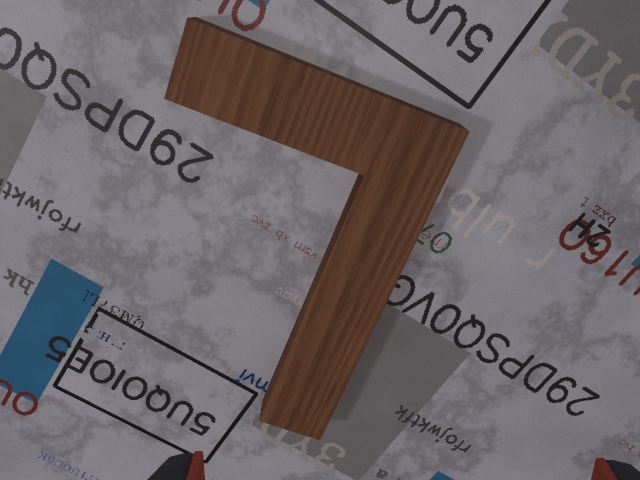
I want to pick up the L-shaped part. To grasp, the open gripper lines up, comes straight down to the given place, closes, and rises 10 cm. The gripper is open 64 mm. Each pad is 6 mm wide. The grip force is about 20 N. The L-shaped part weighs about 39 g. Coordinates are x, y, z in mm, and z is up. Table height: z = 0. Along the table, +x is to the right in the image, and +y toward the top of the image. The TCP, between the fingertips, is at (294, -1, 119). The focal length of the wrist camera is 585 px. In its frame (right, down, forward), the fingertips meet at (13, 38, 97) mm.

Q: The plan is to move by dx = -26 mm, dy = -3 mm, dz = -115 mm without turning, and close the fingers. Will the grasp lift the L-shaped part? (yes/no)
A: no
